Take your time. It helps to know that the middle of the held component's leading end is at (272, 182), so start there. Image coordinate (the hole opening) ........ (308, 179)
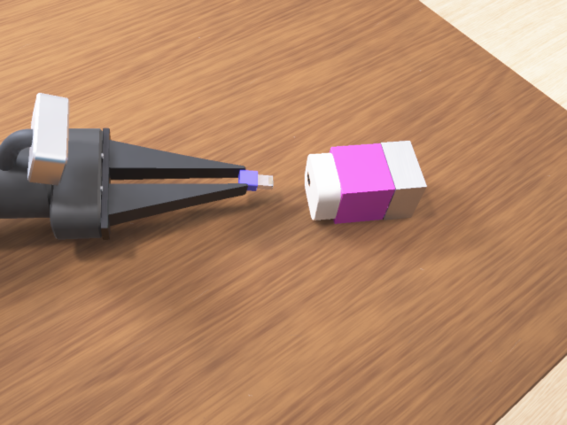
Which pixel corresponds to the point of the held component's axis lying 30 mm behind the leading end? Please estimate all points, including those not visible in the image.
(241, 180)
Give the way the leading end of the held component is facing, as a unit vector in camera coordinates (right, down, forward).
[0.98, 0.08, 0.20]
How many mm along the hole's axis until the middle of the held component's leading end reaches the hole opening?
36 mm
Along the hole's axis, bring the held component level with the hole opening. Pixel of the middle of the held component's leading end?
(308, 179)
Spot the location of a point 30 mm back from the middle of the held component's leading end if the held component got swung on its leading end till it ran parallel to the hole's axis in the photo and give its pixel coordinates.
(241, 185)
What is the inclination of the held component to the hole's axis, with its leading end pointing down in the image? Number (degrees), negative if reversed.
10
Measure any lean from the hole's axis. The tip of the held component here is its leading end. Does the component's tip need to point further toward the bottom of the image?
No
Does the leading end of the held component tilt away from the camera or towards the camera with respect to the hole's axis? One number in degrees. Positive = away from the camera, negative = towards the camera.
3
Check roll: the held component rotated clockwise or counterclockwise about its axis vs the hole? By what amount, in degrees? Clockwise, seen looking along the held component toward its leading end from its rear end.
Hard to tell from this view: probably between 30° clockwise and 9° counterclockwise. I'd look again from closer, or from another side.
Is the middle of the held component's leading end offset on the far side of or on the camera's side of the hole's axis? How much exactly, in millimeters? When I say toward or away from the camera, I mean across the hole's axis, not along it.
Unclear from this view: somewhere between 17 mm to the camera's side and 4 mm to the far side. I'd look again from closer, or from another side.
